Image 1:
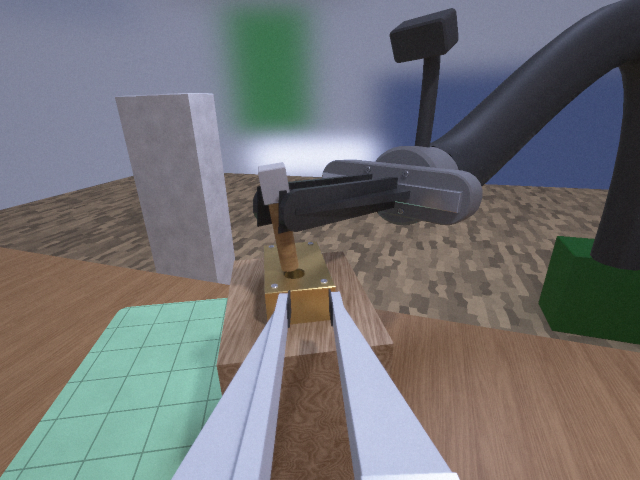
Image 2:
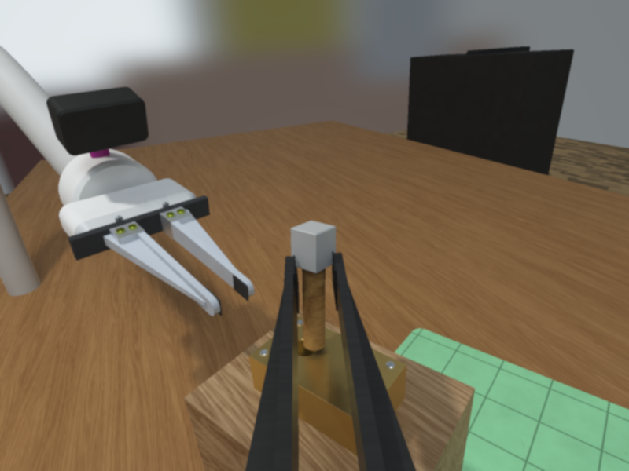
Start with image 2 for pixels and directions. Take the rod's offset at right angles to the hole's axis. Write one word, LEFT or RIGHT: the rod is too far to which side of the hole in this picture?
RIGHT

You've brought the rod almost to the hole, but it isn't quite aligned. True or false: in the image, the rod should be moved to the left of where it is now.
True

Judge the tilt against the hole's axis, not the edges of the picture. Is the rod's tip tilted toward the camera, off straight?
Yes.

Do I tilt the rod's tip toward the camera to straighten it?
No.

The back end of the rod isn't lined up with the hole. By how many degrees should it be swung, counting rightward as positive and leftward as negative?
-4°

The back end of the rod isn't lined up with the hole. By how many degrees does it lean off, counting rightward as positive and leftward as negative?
+4°

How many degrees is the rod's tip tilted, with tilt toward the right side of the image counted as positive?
-4°
